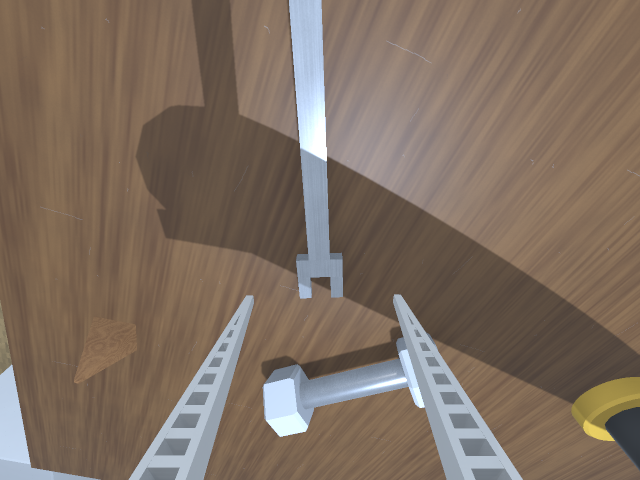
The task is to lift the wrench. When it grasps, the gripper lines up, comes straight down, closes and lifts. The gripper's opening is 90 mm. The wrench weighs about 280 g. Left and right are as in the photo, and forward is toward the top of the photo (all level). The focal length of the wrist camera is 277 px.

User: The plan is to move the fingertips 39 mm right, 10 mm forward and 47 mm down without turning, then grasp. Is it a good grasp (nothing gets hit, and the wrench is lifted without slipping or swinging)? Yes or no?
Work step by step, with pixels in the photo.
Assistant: Open fingertips: [315, 248] and [431, 247]
Their height above the table: 4 mm
Way in: a finger hits the wrench at [309, 248].
Answer: No
